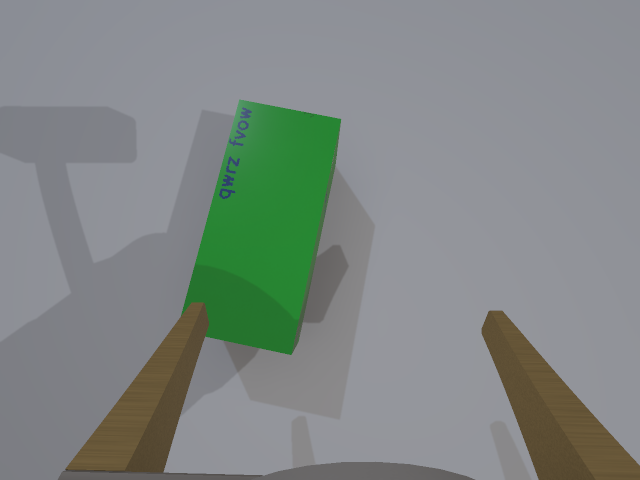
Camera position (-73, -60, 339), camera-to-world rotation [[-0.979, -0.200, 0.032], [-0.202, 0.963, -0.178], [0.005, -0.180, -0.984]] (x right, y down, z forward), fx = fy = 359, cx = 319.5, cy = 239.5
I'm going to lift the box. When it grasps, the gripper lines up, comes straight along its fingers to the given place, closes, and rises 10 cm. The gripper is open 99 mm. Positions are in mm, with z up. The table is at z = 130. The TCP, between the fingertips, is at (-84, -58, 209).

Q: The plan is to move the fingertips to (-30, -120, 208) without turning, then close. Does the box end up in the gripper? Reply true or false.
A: false
